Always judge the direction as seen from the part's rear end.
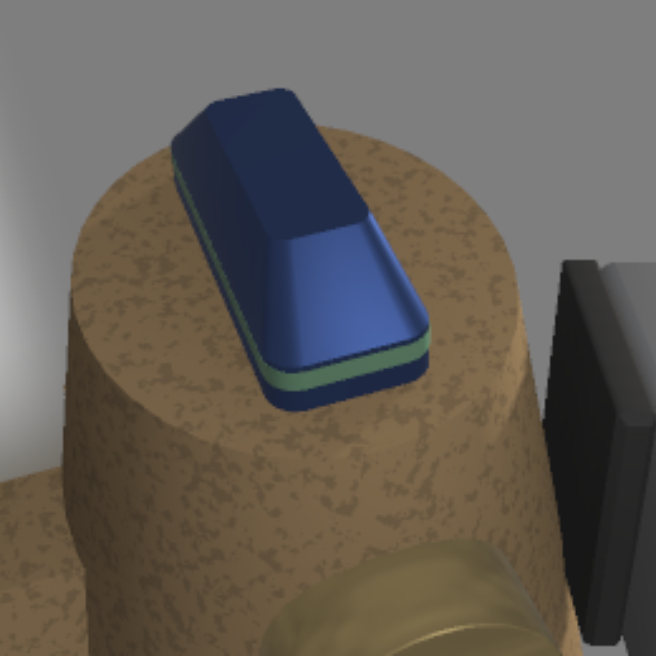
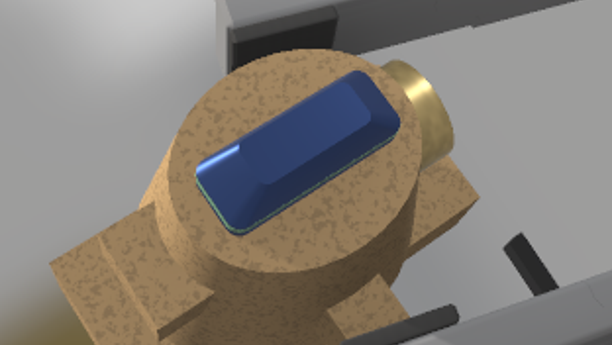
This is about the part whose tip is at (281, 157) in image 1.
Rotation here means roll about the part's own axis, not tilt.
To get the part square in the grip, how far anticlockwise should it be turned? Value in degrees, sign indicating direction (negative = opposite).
16
